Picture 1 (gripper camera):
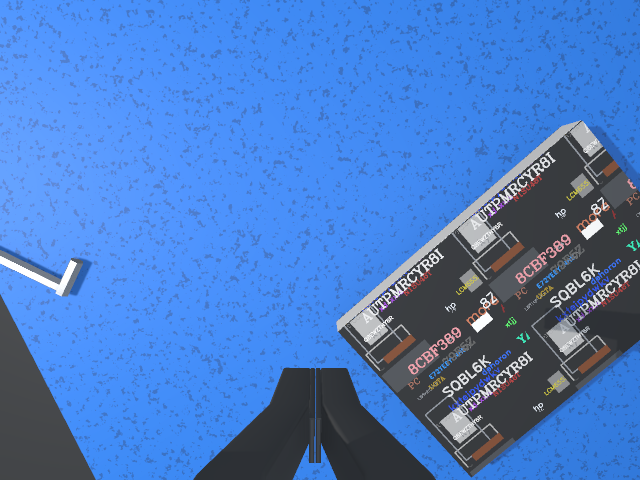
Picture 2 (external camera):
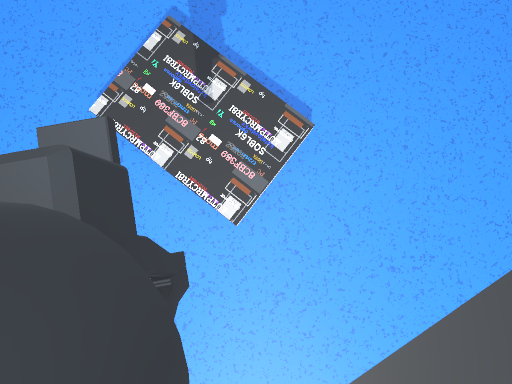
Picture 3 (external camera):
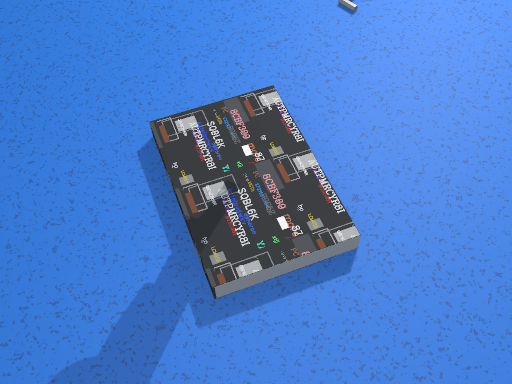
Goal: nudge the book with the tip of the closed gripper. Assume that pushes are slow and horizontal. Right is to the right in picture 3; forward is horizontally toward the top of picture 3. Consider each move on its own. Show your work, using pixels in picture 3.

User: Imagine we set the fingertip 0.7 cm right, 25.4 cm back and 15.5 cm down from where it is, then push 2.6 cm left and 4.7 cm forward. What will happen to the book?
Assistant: Center of mass: (247, 180)
Path: (321, 286) to (290, 242)
Looking along the push, its line passes 0.1 cm right of the center of mass.
That leaves almost no lever to turn it.
Answer: It slides along with almost no turn.

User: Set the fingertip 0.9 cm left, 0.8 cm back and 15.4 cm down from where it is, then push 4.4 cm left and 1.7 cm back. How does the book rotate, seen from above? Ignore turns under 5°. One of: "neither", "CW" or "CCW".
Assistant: Center of mass: (247, 180)
Path: (293, 94) to (255, 105)
Looking along the push, its line passes 9.7 cm right of the center of mass.
Pushing on the right turns it counterclockwise.
Answer: CCW

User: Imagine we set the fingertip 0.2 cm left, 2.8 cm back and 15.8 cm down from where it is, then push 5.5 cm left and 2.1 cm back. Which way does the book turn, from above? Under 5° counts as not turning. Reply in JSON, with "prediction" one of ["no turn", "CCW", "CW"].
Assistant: Center of mass: (247, 180)
Path: (300, 108) to (252, 123)
Looking along the push, its line passes 7.6 cm right of the center of mass.
Pushing on the right turns it counterclockwise.
Answer: {"prediction": "CCW"}

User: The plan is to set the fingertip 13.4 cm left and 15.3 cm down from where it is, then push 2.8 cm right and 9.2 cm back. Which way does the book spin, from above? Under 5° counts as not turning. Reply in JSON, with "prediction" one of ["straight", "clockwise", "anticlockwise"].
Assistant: Center of mass: (247, 180)
Path: (185, 90) to (205, 151)
Looking along the push, its line passes 3.1 cm right of the center of mass.
Pushing on the right turns it counterclockwise.
Answer: {"prediction": "anticlockwise"}

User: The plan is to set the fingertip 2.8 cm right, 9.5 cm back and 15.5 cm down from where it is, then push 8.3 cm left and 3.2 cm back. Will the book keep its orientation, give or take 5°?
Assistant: Center of mass: (247, 180)
Path: (331, 151) to (253, 176)
Looking along the push, its line passes 0.2 cm right of the center of mass.
That leaves almost no lever to turn it.
Answer: Yes

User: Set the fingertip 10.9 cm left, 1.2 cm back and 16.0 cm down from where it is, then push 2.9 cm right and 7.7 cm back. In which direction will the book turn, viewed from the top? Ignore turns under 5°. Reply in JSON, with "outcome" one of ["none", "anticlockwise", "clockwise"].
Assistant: Center of mass: (247, 180)
Path: (207, 102) to (230, 152)
Looking along the push, its line passes 0.2 cm right of the center of mass.
That leaves almost no lever to turn it.
Answer: {"outcome": "none"}
